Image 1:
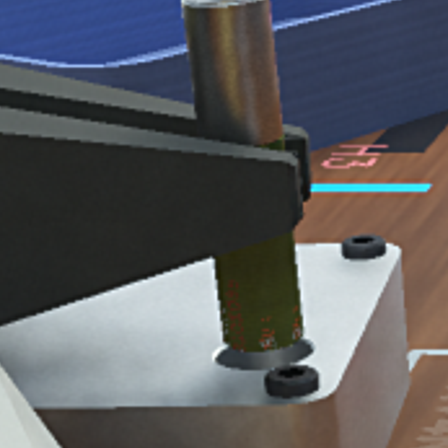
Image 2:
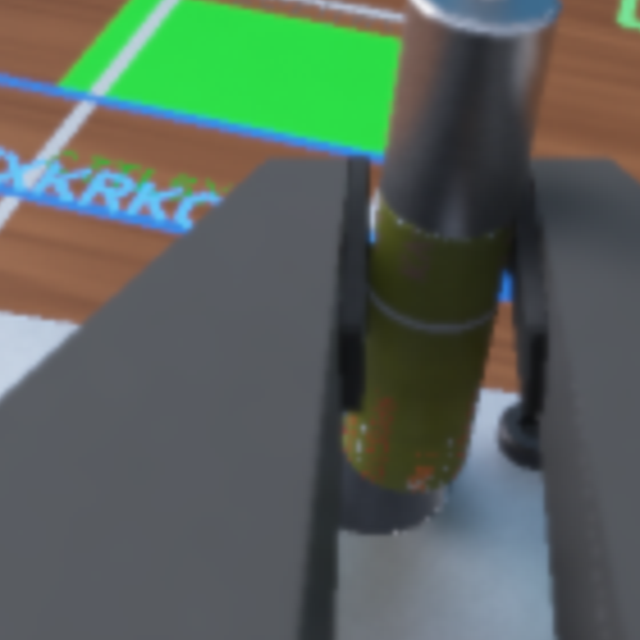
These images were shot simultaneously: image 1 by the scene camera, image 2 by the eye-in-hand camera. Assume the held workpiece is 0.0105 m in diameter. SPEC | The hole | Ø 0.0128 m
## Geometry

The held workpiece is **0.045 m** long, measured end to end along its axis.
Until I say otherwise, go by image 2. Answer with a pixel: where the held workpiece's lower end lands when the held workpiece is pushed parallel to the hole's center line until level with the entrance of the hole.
(402, 469)
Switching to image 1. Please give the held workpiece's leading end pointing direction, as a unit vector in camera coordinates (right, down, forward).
[0.07, 0.89, 0.45]
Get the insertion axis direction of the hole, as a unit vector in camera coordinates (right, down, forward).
[0.07, 0.91, 0.42]
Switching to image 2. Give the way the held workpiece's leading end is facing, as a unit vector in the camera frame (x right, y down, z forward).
[-0.13, 0.84, 0.53]
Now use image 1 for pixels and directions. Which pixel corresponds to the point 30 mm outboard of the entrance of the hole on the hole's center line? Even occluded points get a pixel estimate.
(239, 124)
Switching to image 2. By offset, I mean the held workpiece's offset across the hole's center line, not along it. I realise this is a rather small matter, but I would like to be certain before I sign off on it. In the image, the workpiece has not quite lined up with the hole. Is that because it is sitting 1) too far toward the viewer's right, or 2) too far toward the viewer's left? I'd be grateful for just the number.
1
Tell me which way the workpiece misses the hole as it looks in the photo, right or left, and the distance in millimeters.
Right, 2.5 millimeters
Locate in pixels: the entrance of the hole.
(372, 472)
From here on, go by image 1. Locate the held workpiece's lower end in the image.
(263, 338)
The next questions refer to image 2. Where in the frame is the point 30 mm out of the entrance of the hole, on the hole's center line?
(403, 186)
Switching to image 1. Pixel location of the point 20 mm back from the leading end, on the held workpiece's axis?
(246, 188)
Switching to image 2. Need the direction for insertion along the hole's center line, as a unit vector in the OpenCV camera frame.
[-0.09, 0.84, 0.53]
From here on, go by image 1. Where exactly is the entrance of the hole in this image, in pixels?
(263, 351)
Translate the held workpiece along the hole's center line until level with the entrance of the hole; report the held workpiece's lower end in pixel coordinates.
(266, 358)
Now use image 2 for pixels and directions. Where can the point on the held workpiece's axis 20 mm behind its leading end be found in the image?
(437, 262)
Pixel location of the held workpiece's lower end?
(405, 447)
